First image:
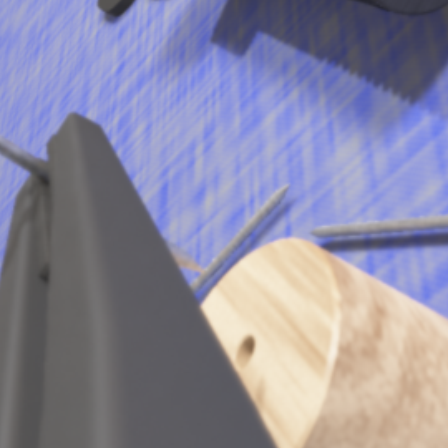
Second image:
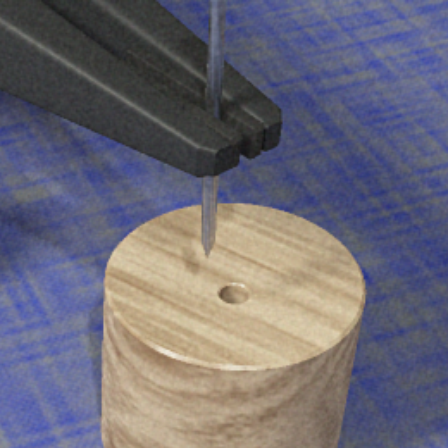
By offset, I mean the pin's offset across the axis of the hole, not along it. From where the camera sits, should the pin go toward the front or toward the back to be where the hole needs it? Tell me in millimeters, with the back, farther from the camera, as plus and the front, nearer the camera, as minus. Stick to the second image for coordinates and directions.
+4.9 mm
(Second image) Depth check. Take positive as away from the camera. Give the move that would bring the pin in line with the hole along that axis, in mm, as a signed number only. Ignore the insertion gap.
+4.9
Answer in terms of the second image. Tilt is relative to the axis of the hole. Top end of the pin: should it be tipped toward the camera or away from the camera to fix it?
away
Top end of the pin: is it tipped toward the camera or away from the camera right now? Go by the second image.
toward
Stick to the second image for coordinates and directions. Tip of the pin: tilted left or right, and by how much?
Right by 1.9°
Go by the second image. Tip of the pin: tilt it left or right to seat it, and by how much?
Left by 1.9°
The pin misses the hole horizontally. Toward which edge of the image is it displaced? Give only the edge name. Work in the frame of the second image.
left
